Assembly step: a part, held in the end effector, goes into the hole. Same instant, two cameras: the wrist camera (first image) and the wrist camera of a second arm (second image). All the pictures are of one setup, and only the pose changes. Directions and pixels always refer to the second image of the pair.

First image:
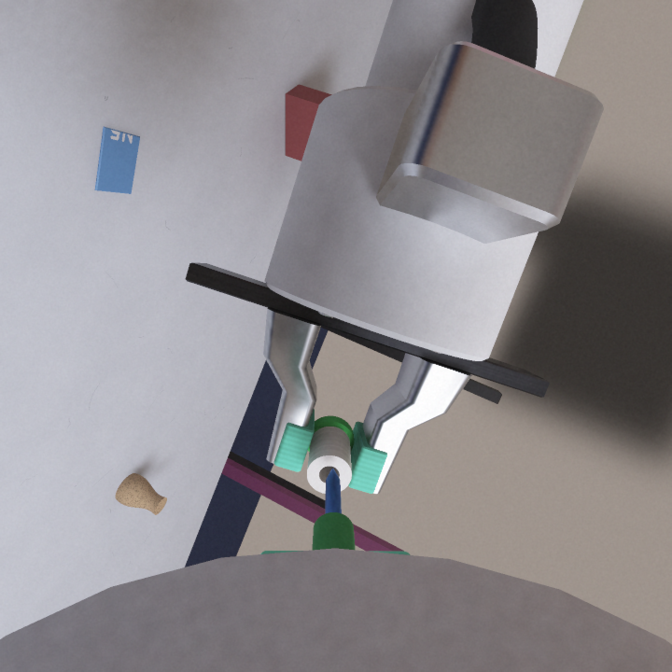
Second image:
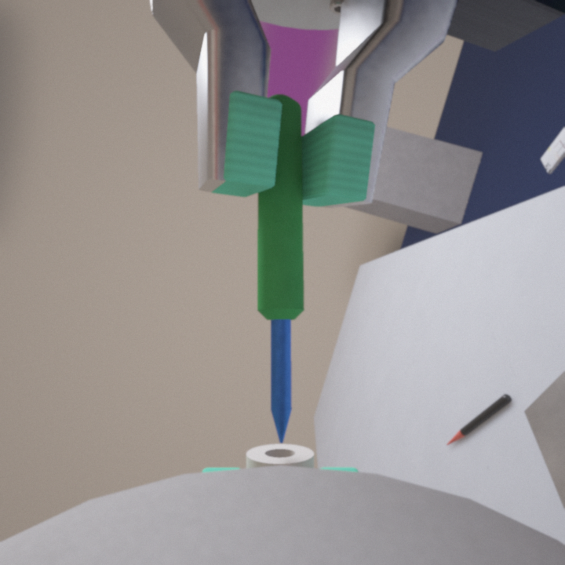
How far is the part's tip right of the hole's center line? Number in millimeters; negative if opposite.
0

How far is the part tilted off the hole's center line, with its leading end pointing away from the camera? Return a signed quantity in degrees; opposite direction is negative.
2

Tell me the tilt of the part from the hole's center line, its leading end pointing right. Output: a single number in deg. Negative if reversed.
0
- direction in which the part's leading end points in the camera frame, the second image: [0.01, 0.99, -0.14]

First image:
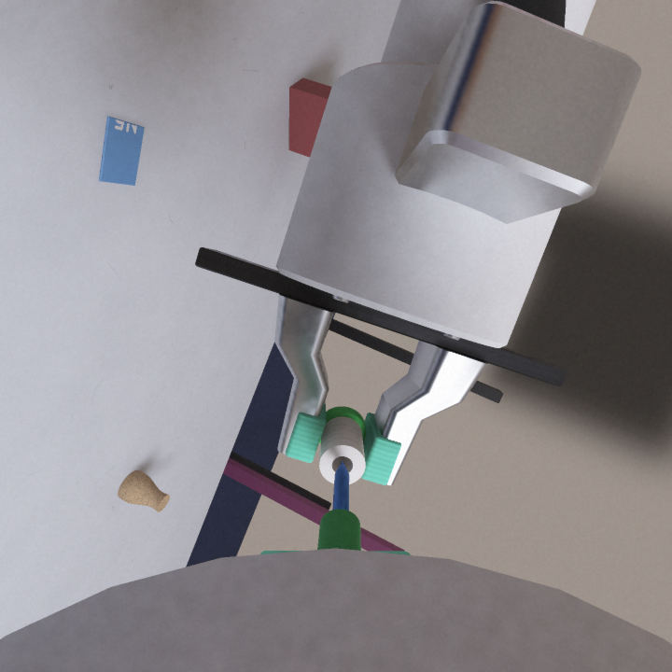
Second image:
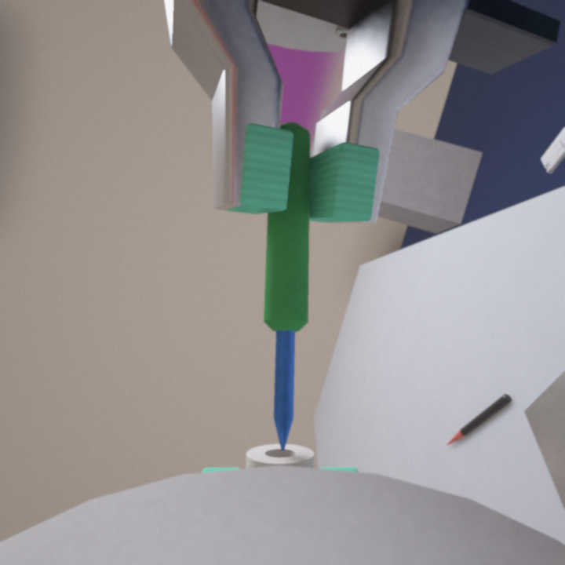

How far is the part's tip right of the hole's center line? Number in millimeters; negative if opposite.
1

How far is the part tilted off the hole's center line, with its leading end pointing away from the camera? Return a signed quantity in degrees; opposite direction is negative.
-1

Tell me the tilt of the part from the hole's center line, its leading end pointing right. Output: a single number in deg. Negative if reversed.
-2
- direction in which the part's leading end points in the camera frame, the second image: [-0.03, 0.98, -0.20]

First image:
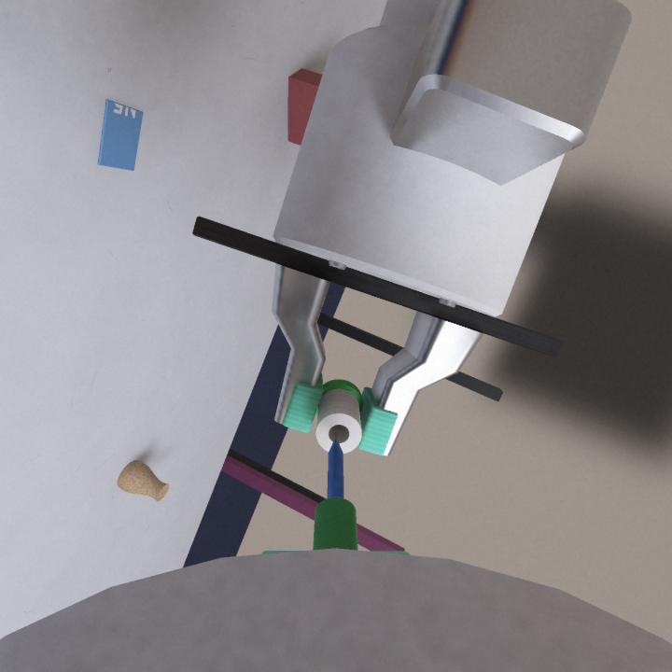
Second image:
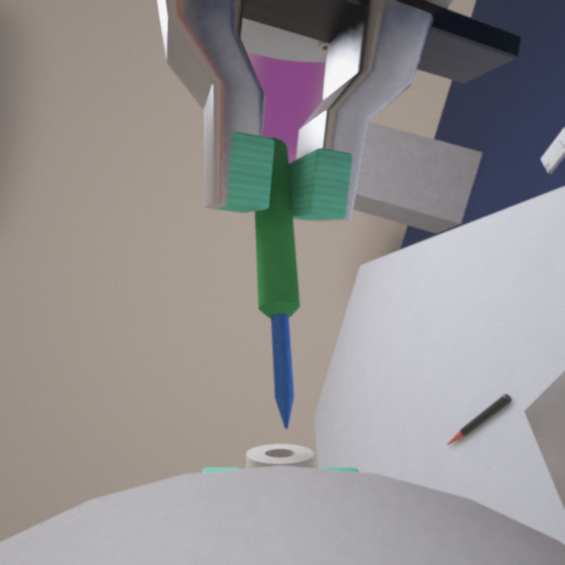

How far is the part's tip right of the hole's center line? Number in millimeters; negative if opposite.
1

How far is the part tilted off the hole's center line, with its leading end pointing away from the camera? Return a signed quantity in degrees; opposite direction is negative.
-9

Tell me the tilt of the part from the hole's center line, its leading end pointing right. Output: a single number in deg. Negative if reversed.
3
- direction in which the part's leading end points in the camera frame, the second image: [0.06, 0.94, -0.34]

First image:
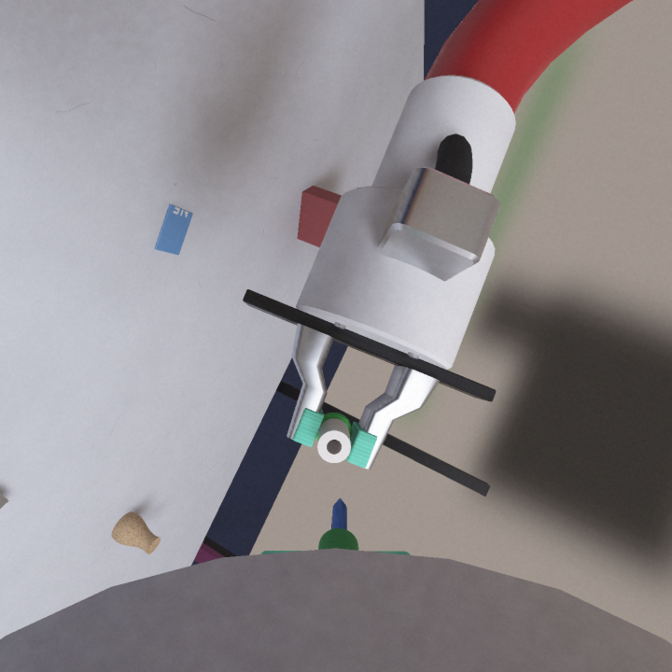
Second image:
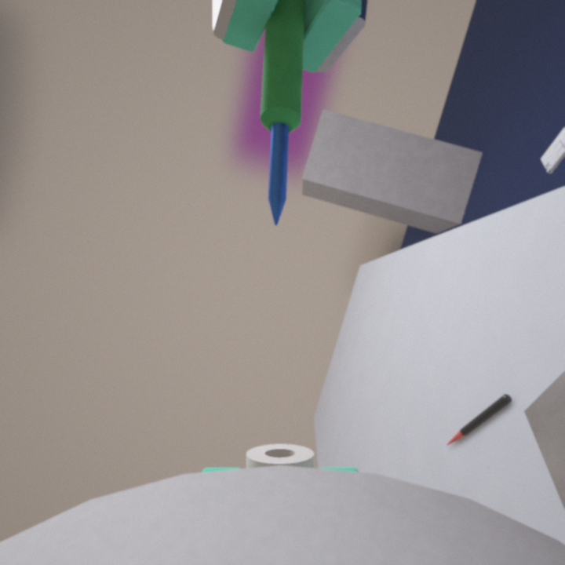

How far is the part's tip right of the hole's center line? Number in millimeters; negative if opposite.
-1

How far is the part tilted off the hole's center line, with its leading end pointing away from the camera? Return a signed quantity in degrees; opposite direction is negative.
1

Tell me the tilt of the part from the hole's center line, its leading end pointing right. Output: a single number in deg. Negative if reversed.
-2
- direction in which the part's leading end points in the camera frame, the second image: [-0.04, 0.98, -0.17]

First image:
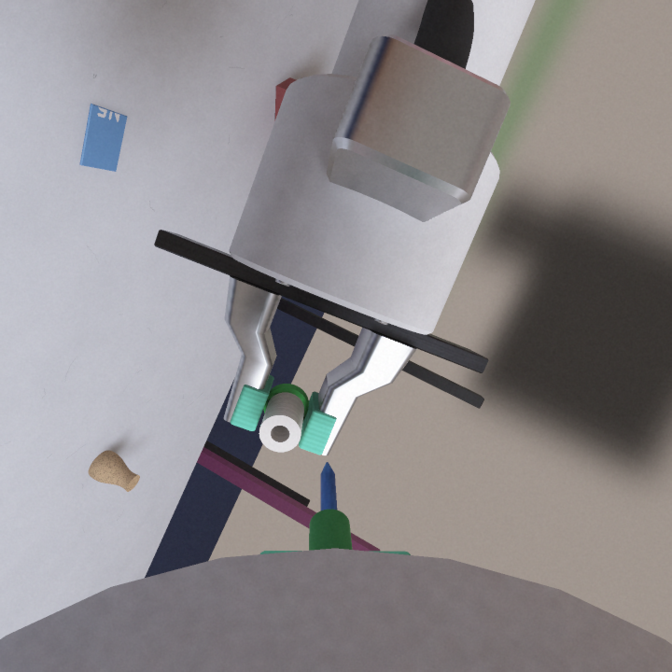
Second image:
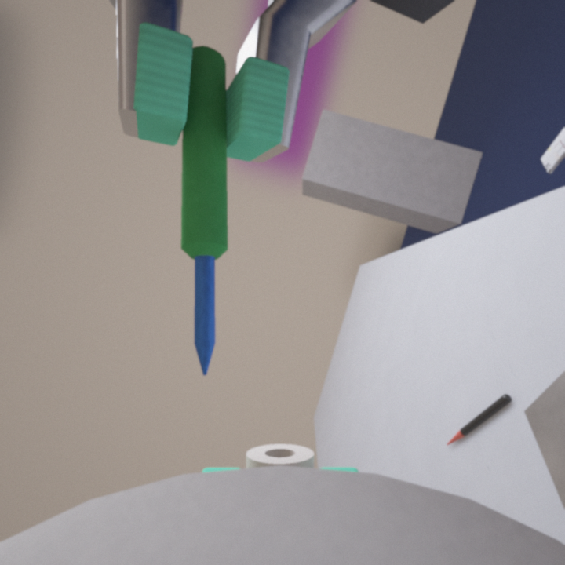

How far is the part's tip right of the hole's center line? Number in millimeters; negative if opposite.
-16

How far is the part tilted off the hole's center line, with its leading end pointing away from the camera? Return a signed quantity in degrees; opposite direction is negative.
0

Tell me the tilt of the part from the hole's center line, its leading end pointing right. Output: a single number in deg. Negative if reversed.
2
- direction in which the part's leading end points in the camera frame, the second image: [0.04, 0.98, -0.17]
